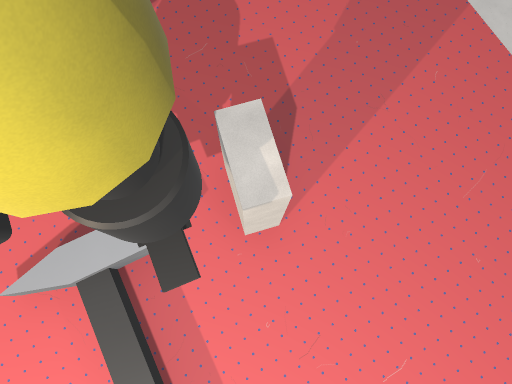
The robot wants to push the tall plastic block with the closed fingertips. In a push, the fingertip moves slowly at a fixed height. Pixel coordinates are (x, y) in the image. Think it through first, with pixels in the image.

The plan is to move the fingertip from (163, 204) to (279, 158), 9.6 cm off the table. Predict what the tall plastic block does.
Center of mass: (251, 177)
The push is 9.6 cm up, and the edge of the base is 1.7 cm past the center of mass.
Tipping takes table friction over about 0.2, and most tables have more.
Answer: It starts to tip over.
